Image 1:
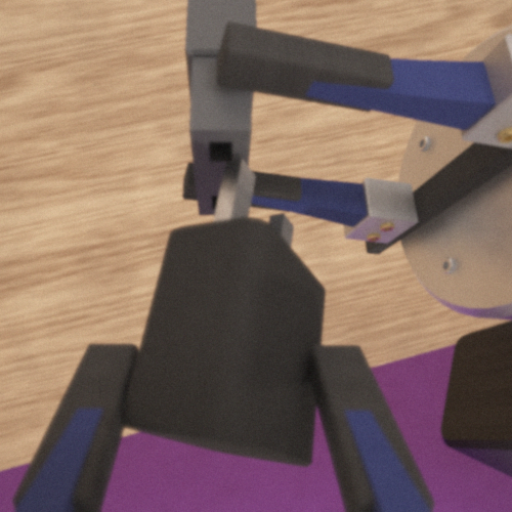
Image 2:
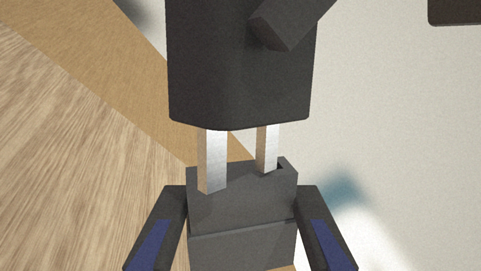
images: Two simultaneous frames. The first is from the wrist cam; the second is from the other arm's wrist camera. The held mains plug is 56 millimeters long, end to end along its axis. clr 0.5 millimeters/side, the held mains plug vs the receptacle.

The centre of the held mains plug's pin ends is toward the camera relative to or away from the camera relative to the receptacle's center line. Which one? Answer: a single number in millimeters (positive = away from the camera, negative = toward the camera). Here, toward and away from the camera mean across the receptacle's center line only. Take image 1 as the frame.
2.5
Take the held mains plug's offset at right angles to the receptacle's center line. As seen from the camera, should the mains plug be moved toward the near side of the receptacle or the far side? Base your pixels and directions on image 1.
near
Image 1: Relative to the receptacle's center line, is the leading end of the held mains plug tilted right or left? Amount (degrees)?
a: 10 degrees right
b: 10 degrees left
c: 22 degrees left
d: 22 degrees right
a
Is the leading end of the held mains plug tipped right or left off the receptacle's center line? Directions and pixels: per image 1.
Right
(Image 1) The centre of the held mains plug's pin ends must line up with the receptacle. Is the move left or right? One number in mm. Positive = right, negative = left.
-10.0
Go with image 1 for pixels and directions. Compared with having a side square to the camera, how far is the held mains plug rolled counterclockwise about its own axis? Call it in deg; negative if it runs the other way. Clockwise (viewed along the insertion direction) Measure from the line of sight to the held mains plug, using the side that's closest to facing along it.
31
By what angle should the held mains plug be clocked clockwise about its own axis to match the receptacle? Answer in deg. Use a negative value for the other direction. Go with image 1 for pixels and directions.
31
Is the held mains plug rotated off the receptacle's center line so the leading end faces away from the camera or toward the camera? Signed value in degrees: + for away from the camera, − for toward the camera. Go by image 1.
4
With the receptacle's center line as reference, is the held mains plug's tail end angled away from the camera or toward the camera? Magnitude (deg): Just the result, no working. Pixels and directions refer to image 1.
Toward, 4 degrees
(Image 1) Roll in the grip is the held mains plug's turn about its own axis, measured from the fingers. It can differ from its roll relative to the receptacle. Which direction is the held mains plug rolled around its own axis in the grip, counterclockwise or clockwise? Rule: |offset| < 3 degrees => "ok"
Counterclockwise
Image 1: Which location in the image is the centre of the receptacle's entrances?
(221, 179)
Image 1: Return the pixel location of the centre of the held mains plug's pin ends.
(263, 195)
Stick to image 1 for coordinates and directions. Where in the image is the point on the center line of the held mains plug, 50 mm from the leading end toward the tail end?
(227, 414)
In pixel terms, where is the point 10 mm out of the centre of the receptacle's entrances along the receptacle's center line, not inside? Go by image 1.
(220, 217)
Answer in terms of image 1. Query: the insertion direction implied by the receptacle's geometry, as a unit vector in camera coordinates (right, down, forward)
[0.01, -0.92, 0.38]
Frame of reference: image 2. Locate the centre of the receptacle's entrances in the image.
(240, 169)
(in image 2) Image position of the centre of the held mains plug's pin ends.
(241, 179)
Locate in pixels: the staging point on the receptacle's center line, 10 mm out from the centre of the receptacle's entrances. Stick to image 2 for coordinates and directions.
(240, 143)
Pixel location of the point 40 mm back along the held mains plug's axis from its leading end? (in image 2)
(246, 34)
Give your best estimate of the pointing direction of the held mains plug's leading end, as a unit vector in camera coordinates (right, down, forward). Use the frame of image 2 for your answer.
[-0.03, 0.98, 0.21]
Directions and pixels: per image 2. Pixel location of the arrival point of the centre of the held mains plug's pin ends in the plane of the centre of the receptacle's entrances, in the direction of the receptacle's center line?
(241, 187)
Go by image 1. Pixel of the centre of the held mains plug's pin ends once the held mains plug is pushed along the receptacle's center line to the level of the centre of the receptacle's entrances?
(263, 184)
